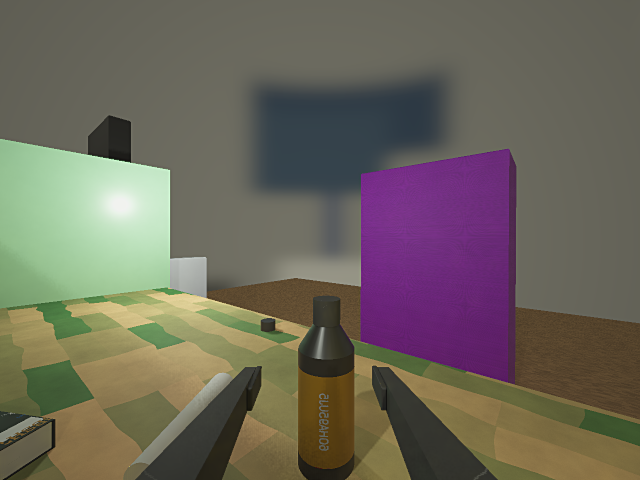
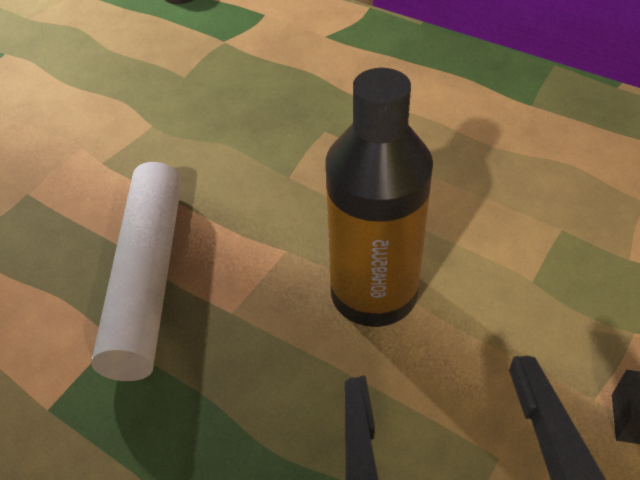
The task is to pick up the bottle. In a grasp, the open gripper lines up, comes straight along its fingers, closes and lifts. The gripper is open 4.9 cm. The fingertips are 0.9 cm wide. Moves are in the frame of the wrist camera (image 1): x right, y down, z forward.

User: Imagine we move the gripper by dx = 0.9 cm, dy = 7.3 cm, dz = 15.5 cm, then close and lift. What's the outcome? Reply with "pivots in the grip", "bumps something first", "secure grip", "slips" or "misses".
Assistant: bumps something first
